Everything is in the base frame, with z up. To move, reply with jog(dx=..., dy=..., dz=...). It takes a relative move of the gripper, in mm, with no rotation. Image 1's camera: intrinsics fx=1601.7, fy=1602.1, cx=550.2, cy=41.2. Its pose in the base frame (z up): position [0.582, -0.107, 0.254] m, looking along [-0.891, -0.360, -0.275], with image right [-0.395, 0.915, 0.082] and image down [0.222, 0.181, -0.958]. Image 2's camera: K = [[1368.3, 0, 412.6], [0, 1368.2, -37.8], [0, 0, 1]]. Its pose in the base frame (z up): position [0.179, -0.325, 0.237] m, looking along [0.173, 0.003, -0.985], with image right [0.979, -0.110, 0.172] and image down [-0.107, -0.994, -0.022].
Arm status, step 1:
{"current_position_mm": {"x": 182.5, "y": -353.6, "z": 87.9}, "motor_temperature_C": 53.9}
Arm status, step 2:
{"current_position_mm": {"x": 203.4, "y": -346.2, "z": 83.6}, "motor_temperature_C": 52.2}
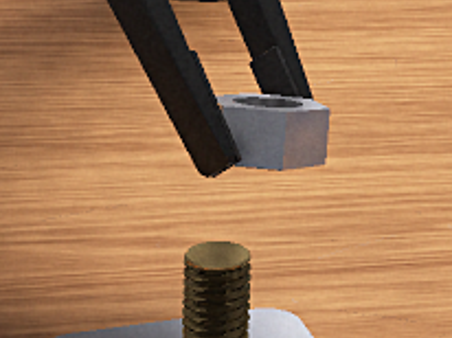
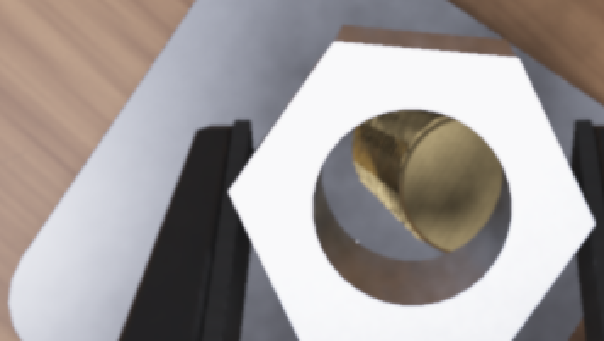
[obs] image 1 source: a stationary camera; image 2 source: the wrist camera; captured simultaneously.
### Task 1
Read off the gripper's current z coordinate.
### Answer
83.6
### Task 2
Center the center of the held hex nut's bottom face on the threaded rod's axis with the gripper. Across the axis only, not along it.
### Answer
jog(dx=12.0, dy=-7.1, dz=0.0)
